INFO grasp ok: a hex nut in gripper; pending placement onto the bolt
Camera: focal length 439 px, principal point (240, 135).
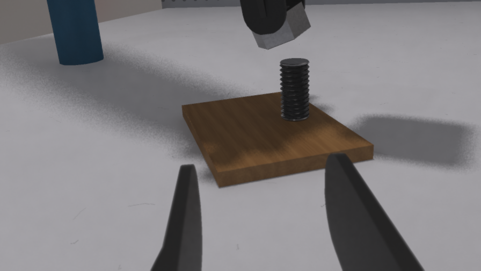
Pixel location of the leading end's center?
(284, 37)
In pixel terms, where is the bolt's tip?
(294, 60)
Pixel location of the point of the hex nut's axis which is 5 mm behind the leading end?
(280, 28)
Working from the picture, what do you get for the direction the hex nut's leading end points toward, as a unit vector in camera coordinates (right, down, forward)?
[0.42, 0.84, 0.35]
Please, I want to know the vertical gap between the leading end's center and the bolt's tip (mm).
12.4
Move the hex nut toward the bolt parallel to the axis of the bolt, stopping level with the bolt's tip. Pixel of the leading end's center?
(284, 61)
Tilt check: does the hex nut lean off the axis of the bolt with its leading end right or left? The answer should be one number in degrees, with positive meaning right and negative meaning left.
+21.0
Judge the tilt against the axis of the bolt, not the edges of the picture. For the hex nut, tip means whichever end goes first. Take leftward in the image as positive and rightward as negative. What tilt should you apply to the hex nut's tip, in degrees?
21.0°
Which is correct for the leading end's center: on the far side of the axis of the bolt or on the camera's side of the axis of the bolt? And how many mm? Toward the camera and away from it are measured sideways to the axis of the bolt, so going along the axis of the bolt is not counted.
Hard to tell from this view: somewhere between 7.0 mm to the camera's side and 4.0 mm to the far side. I'd look again from closer, or from another side.
